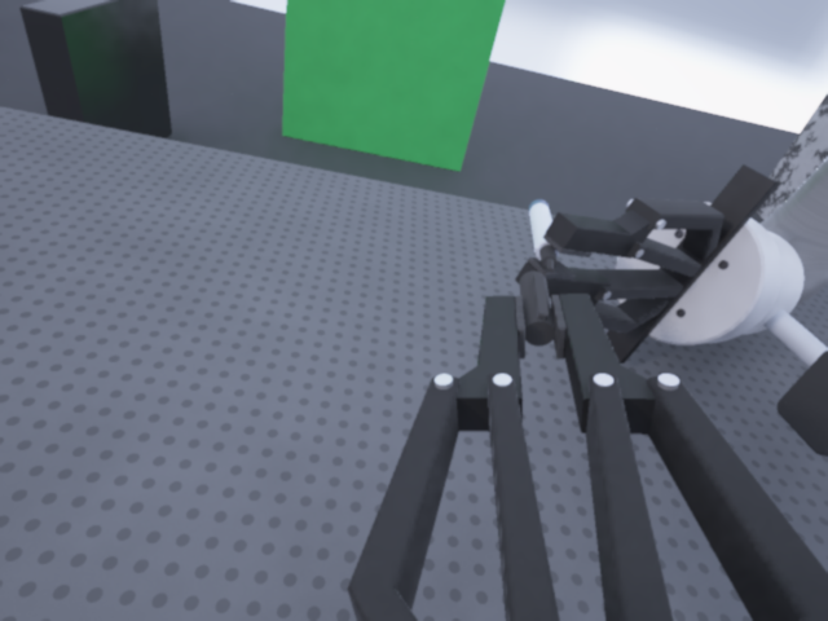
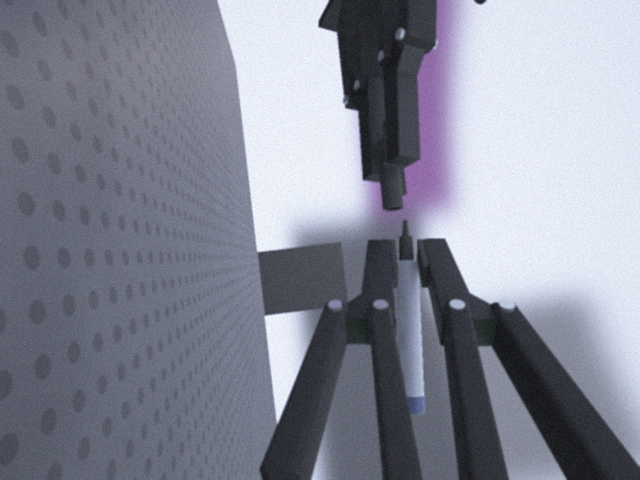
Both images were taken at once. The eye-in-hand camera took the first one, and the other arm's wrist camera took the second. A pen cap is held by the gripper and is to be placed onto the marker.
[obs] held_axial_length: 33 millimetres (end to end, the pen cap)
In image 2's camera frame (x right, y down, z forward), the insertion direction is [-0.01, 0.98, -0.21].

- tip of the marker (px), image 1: (551, 270)
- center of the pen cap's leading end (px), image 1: (532, 282)
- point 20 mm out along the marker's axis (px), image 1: (555, 293)
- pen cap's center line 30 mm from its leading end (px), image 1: (538, 328)
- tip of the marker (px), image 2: (405, 220)
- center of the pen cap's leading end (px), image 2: (393, 208)
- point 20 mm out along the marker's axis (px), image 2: (403, 178)
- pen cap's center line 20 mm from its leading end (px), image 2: (389, 168)
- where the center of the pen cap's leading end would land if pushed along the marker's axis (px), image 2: (393, 223)
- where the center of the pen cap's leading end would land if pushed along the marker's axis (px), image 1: (531, 274)

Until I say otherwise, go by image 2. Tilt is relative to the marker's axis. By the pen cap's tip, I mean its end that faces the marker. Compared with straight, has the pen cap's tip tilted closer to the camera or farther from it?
Farther from the camera.

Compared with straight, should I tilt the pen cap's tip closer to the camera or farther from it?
Closer to the camera.

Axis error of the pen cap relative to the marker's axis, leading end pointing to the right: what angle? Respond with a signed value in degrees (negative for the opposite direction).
4

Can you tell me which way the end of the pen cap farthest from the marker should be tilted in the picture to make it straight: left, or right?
Right

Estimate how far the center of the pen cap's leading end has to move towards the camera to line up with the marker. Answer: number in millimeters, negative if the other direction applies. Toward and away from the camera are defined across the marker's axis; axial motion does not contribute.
5

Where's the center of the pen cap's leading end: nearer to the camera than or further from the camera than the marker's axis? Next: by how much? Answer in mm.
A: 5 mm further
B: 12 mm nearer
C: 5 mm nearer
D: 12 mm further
A
